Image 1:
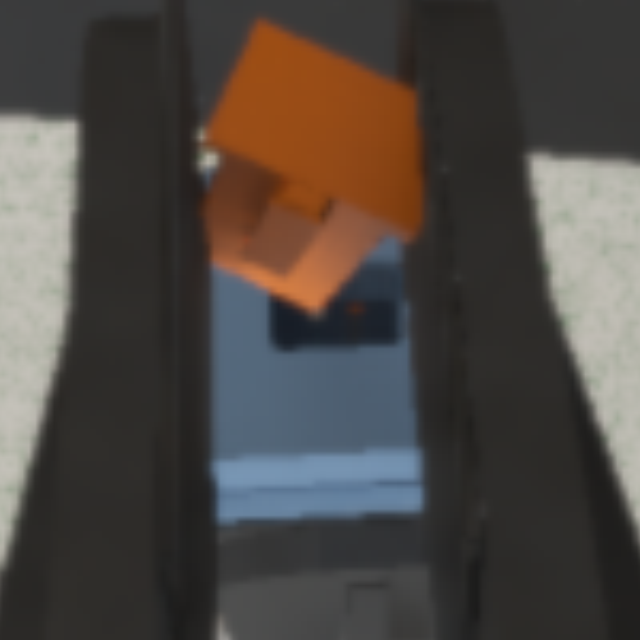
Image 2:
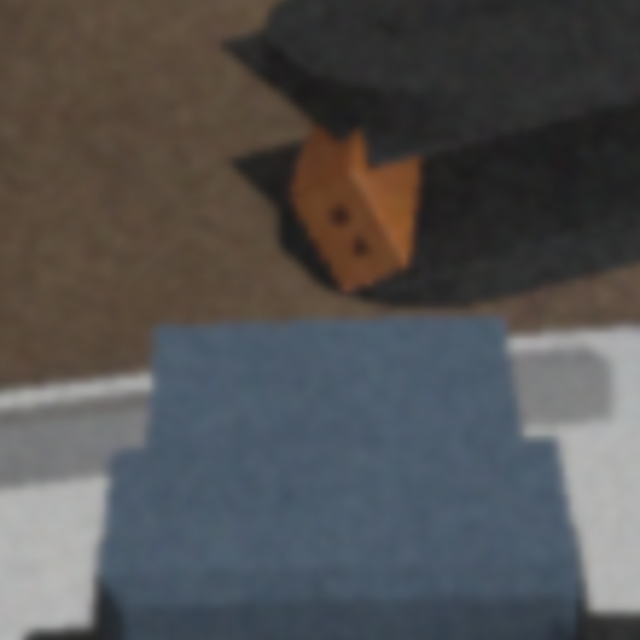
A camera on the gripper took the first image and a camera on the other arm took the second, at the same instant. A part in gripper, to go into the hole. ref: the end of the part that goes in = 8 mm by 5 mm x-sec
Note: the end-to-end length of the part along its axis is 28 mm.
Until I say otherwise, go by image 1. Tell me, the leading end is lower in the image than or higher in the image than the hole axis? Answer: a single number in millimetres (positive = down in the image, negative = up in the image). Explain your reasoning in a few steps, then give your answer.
Leading end at (269, 239), hole at (336, 304)
Gap along the axis ≈ 22.2 mm
Pushed straight in, it lands at (280, 330)
Its miss has a component of 24.6 px down in the image
Scale that way ≈ 15.35 px/mm
Offset = 24.6 / 15.35 = 1.6 mm
So: 1.6
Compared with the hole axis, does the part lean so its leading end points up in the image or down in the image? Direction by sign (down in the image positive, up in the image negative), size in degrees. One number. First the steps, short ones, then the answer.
Leading end at (269, 239)
20 mm back along its center line: (313, 165)
If it were straight, that would be at (255, 122)
The difference has a component of 42.8 px down in the image
At about 21.38 px/mm, that's 42.8 / 21.38 = 2.0 mm
Its back end leans asin(2.0 / 20) = 6° that way, so its leading end points up in the image
So: -6
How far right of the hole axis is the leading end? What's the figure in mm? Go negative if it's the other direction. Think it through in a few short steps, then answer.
Leading end at (269, 239), hole at (336, 304)
Gap along the axis ≈ 22.2 mm
Pushed straight in, it lands at (280, 330)
Its miss has a component of 56.6 px left
Scale that way ≈ 15.74 px/mm
Offset = 56.6 / 15.74 = 3.6 mm
So: -3.6
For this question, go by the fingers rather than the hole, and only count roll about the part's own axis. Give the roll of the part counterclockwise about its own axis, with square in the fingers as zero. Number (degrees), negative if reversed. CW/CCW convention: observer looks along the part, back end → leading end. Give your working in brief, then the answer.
Across its leading end, its midline runs from (201, 208) to (337, 271)
Square in the fingers, that would run from (195, 242) to (343, 237)
So it's rolled about 27° clockwise
So: -27
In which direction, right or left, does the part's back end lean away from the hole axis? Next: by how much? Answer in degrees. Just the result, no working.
right, 7 degrees
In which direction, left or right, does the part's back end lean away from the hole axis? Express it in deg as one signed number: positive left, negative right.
-7
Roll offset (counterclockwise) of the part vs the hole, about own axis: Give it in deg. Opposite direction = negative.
-27
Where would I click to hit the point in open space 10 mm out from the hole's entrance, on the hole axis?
(336, 265)
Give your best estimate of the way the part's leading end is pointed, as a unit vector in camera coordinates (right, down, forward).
[-0.03, 0.15, 0.99]
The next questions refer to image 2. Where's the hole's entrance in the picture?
(335, 477)
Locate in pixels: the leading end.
(348, 231)
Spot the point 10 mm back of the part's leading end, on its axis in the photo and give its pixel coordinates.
(359, 176)
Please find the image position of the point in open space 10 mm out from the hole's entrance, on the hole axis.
(331, 380)
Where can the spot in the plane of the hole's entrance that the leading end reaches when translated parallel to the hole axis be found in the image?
(359, 427)
